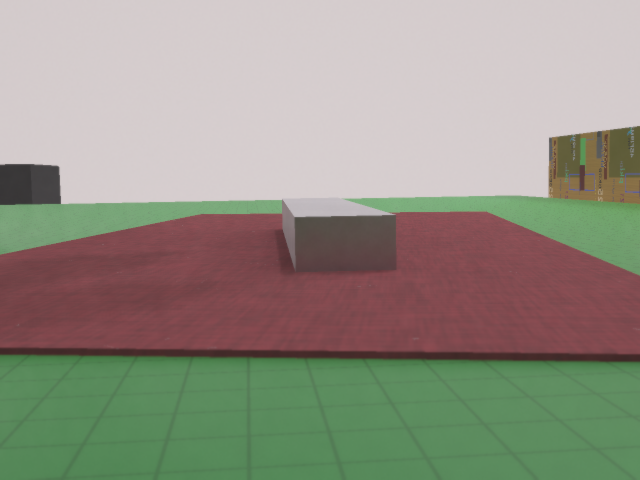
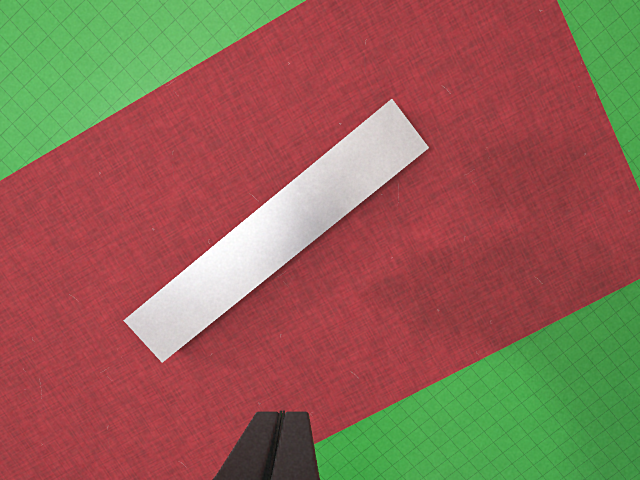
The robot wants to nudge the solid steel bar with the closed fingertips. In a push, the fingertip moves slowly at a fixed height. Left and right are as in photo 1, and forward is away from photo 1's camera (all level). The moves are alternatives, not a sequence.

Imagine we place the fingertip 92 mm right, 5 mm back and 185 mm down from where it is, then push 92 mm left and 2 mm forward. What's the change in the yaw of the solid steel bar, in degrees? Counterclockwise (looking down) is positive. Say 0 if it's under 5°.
-29

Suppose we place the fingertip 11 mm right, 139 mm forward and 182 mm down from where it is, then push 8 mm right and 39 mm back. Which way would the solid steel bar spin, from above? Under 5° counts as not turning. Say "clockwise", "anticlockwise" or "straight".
straight

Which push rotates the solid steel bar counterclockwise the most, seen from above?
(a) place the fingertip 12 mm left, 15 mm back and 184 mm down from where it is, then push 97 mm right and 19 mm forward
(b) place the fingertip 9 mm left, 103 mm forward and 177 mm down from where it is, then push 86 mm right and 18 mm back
(a)

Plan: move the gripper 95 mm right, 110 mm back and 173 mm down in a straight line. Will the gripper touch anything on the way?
No

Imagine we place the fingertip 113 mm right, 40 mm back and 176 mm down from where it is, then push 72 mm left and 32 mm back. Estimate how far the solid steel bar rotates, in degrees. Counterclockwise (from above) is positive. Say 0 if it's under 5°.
-15

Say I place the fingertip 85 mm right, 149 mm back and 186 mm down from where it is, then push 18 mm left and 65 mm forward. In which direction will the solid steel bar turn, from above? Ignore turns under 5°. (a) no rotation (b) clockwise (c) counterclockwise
a

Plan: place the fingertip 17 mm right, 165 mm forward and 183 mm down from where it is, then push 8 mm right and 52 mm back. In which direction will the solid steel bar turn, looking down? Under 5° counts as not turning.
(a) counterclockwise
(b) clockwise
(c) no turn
c

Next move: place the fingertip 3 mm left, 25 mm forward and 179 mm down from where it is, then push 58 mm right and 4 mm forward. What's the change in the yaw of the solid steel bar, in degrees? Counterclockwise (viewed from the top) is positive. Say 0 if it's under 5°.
-20
